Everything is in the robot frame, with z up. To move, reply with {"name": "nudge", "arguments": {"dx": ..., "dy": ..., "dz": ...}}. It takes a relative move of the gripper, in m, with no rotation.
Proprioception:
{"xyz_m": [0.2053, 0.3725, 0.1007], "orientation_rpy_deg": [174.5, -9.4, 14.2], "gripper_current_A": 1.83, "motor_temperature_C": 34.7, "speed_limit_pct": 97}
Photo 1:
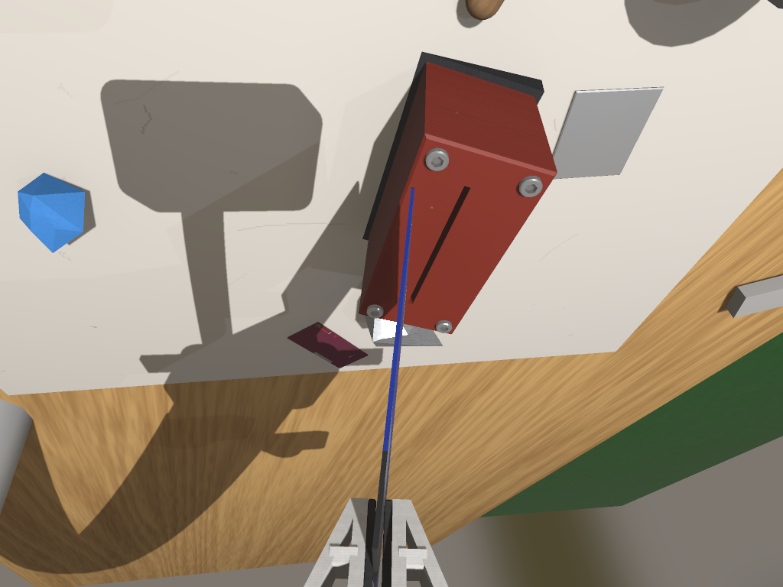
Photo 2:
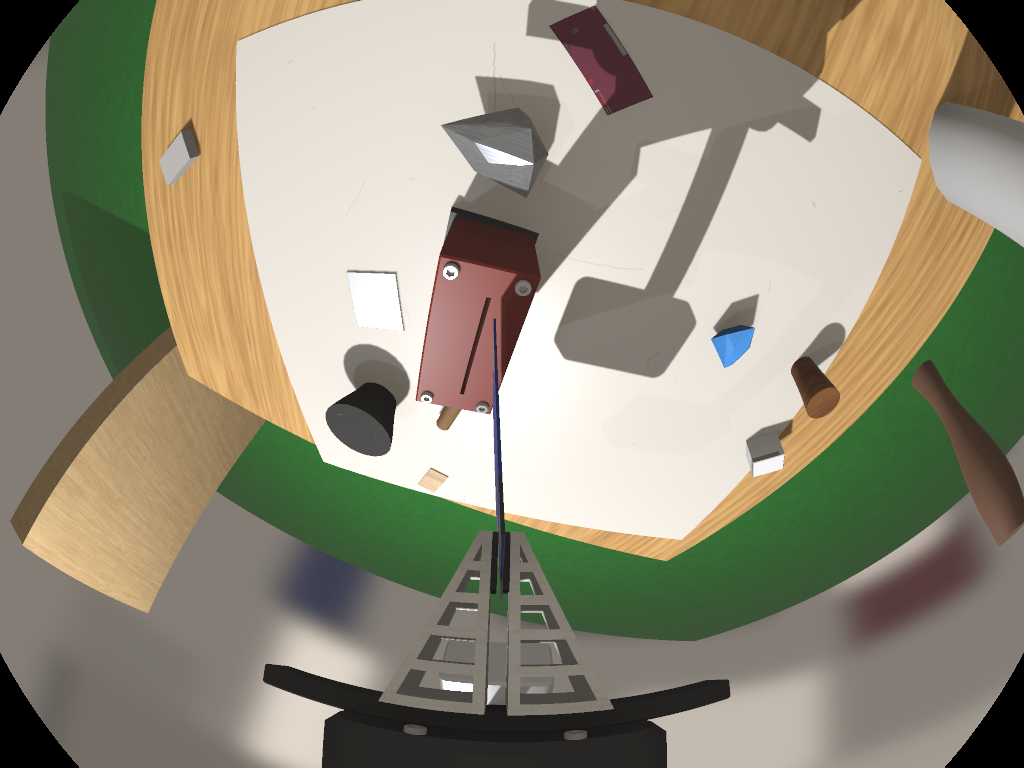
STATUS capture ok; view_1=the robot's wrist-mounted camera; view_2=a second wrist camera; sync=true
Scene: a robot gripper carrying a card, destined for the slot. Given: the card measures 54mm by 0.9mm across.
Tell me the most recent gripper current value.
1.83 A
